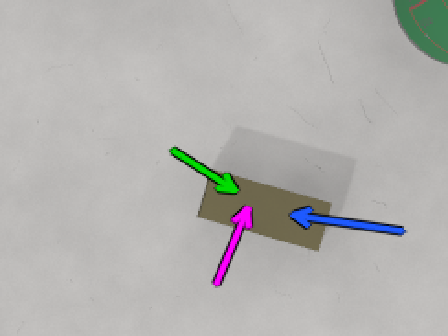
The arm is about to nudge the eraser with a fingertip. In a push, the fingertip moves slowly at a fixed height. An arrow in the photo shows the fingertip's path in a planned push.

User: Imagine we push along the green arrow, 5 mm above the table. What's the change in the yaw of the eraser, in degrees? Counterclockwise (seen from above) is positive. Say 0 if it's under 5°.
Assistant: 0
